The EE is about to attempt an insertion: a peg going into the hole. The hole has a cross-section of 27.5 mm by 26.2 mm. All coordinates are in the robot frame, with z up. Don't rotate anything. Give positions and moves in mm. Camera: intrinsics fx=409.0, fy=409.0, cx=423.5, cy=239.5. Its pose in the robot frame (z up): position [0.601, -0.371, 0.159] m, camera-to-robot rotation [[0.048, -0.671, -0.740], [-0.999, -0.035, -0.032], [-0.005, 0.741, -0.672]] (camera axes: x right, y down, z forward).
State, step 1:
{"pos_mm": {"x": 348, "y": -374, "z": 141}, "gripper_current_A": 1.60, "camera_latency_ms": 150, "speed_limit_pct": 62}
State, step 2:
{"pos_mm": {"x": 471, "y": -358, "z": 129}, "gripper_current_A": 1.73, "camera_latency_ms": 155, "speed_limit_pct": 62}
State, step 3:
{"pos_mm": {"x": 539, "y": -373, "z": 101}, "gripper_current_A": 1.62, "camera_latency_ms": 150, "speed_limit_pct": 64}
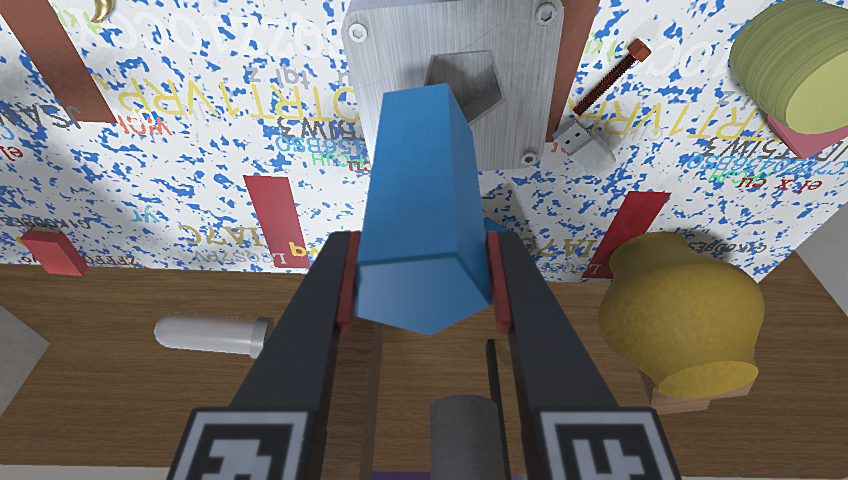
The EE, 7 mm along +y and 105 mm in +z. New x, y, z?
{"x": 539, "y": -366, "z": 206}

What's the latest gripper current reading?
1.62 A

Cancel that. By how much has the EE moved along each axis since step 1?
{"x": 191, "y": 1, "z": -40}

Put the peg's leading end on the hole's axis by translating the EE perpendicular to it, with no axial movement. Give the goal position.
{"x": 535, "y": -386, "z": 101}
